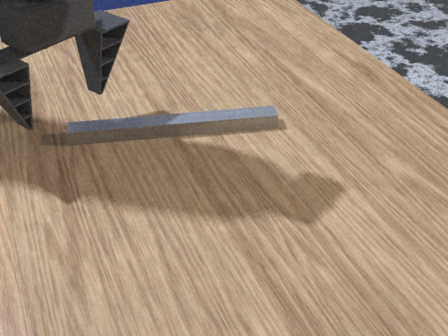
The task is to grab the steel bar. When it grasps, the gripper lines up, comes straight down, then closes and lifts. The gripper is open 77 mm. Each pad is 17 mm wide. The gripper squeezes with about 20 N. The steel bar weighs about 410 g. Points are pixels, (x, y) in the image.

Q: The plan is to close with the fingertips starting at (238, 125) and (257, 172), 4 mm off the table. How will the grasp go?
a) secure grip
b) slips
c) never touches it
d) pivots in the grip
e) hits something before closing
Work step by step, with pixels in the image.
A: Way in: a finger hits the steel bar at (229, 116).
Answer: e
